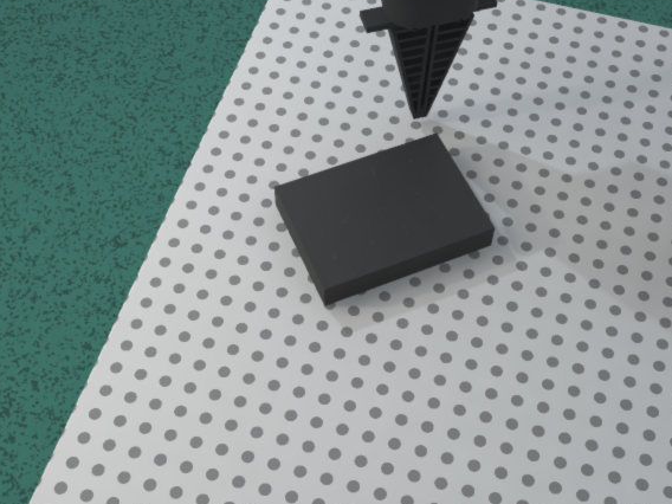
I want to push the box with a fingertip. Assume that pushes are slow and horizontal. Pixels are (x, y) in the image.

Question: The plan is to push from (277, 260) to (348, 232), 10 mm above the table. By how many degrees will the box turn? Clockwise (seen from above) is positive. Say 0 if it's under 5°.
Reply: 0
